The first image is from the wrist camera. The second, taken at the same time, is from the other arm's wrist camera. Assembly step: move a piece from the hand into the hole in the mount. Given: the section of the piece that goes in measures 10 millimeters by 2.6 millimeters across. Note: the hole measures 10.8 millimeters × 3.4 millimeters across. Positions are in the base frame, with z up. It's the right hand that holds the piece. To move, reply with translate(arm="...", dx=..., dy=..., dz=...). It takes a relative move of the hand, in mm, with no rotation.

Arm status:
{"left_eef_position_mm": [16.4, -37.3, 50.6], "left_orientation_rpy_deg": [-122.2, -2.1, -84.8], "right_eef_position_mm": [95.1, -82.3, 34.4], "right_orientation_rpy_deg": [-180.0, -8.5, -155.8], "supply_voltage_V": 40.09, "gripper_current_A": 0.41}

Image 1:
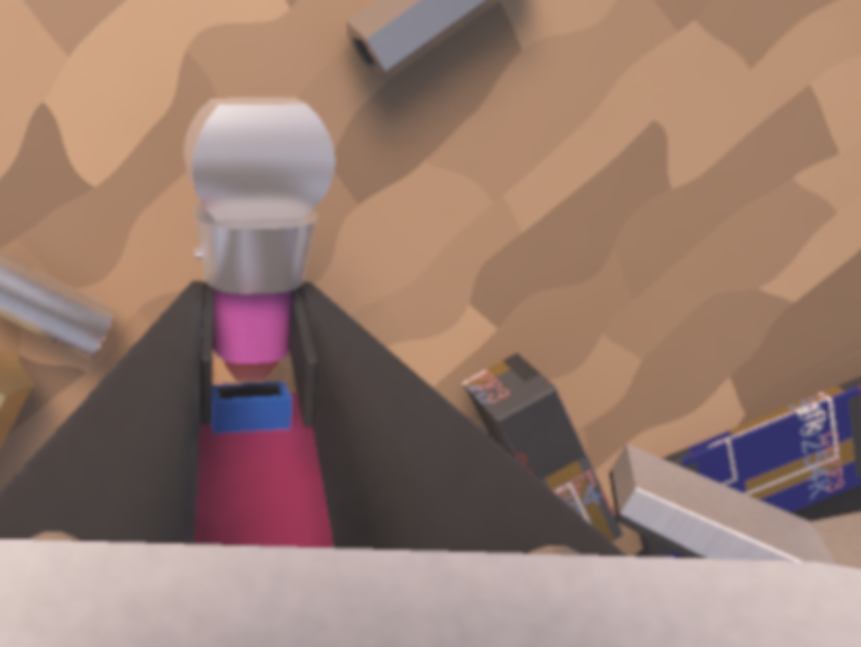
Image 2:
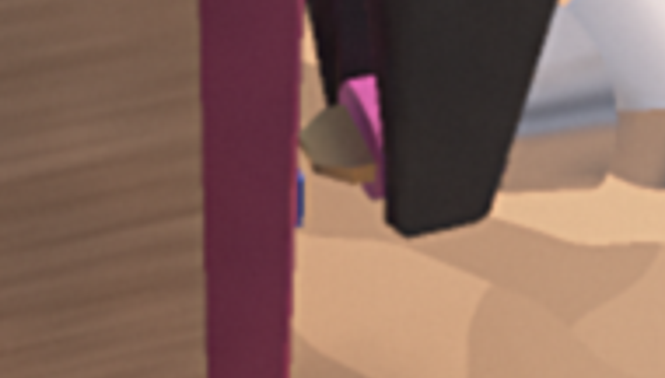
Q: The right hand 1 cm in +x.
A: translate(arm="right", dx=10.0, dy=0.0, dz=0.0)

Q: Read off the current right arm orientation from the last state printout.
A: [-180.0, -8.5, -155.8]
